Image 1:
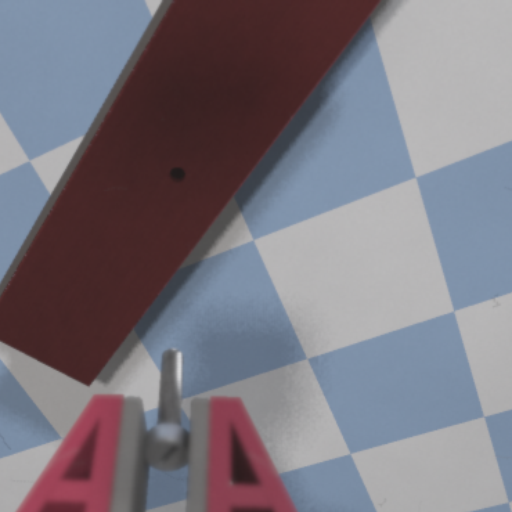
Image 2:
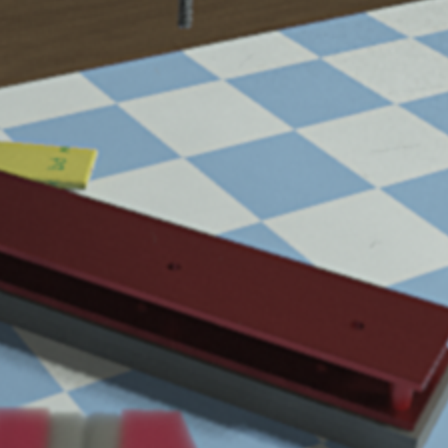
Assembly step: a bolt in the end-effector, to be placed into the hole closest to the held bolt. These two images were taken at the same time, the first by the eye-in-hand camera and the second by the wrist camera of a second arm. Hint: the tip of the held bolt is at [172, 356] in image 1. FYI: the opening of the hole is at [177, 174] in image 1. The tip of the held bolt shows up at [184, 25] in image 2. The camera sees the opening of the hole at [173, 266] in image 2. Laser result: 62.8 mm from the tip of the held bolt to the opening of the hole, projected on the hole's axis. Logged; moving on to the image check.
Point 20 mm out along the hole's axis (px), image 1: [170, 214]
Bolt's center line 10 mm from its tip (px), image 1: [170, 405]
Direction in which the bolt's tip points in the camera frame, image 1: [0.01, -0.59, 0.81]
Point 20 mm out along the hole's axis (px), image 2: [178, 194]
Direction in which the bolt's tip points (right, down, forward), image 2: [-0.01, 0.81, 0.59]
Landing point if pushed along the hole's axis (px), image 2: [169, 274]
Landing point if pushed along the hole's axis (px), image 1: [192, 181]
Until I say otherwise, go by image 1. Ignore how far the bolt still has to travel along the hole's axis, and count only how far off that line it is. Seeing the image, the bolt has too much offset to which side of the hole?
The right
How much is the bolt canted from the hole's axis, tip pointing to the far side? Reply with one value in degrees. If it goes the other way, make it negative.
-1
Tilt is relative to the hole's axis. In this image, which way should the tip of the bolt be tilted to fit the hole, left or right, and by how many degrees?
Right, 2 degrees
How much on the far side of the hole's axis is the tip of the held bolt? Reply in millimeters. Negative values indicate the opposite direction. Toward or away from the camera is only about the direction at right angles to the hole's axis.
0.9
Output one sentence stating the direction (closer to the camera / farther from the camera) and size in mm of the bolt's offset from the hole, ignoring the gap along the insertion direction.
The bolt is 0.9 mm farther from the camera.
